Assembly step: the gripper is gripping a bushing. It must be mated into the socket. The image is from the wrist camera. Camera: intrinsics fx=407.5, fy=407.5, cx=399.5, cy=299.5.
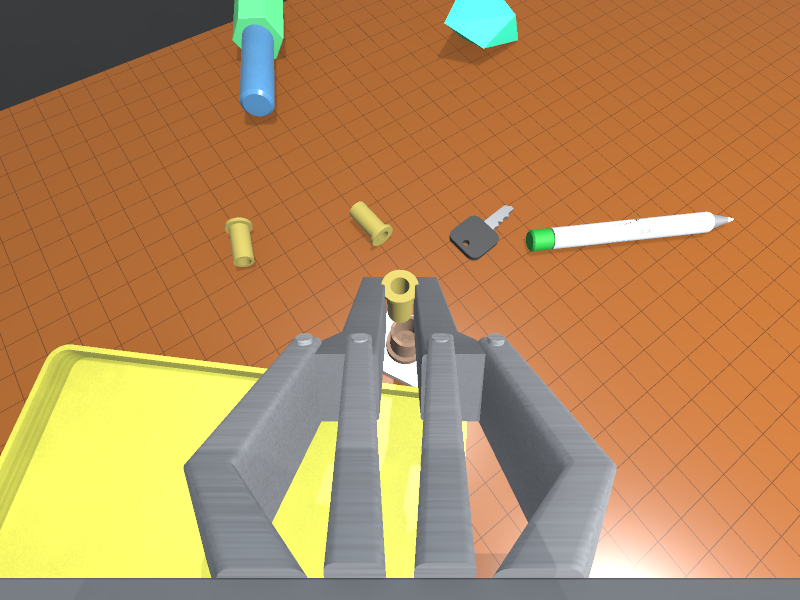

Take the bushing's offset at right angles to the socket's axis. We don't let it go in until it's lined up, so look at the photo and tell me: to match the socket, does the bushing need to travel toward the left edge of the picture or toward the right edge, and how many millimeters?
Toward the right edge, 4.3 mm
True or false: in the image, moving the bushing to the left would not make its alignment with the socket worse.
False
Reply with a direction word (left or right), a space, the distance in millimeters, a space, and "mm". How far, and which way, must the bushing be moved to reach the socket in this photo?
right 4.3 mm
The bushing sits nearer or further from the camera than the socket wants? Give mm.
Further, 5.3 mm.
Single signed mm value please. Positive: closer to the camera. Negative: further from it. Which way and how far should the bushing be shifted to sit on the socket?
5.3
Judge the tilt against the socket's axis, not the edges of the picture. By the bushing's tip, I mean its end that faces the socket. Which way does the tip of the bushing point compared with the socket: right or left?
Right
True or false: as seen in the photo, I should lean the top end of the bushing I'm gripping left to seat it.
False
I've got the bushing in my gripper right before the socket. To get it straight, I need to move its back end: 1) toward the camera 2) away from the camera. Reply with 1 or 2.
1
